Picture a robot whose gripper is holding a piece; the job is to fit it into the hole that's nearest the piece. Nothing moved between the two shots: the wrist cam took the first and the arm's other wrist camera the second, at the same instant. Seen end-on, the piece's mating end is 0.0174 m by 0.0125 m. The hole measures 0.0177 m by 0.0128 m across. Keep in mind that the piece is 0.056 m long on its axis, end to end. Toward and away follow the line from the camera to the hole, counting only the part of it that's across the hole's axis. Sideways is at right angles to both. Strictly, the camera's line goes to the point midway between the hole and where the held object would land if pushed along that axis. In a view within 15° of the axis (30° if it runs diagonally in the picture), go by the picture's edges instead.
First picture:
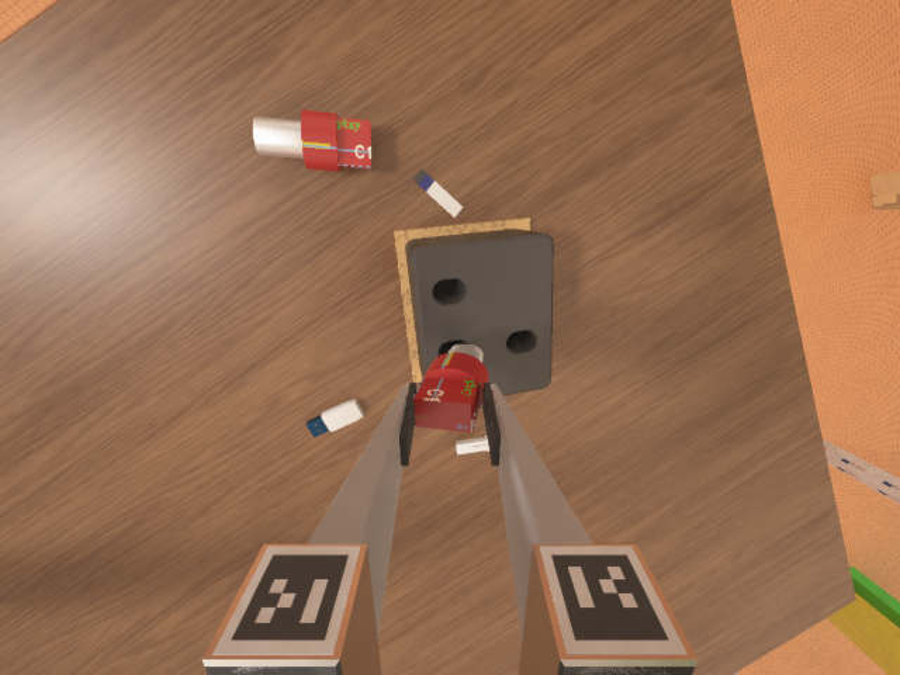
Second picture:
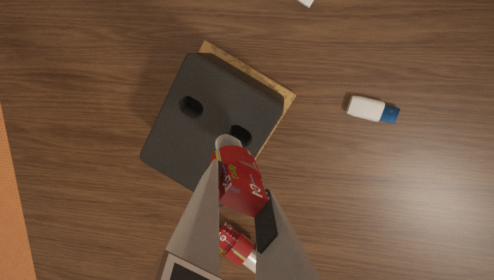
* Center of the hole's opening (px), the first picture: (454, 352)
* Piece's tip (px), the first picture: (466, 355)
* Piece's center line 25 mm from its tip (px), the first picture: (457, 377)
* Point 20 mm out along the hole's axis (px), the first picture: (462, 367)
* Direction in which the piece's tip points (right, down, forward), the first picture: [0.19, -0.35, 0.92]
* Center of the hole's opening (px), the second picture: (239, 136)
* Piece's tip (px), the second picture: (228, 144)
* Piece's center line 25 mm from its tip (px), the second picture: (233, 165)
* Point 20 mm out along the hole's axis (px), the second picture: (233, 144)
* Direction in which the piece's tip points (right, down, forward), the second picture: [-0.16, -0.46, 0.87]
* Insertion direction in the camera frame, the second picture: [0.17, -0.28, 0.95]
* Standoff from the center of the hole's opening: 14 mm
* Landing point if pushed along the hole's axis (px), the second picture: (232, 137)
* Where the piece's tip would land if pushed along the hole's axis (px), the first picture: (460, 345)

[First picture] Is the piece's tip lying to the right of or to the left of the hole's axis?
Right

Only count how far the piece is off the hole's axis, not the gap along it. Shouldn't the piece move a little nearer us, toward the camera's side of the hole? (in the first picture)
No

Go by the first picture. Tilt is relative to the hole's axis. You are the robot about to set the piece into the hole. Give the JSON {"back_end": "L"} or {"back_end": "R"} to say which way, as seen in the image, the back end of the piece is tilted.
{"back_end": "L"}

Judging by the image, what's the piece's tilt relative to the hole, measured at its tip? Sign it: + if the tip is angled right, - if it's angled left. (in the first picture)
20°

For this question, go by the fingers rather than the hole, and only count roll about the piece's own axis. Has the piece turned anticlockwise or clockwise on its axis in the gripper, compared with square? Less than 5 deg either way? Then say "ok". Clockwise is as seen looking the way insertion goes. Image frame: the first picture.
ok

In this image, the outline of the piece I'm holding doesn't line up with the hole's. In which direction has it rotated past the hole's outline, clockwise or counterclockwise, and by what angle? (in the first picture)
Clockwise, 4°.

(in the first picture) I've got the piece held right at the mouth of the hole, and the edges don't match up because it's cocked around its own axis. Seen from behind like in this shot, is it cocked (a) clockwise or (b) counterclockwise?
a

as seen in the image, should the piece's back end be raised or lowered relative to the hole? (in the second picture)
it should be raised.

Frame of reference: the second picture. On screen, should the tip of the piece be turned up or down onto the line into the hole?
down

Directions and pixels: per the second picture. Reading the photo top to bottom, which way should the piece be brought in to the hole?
Toward the top

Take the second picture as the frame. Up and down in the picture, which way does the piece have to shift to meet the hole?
Up
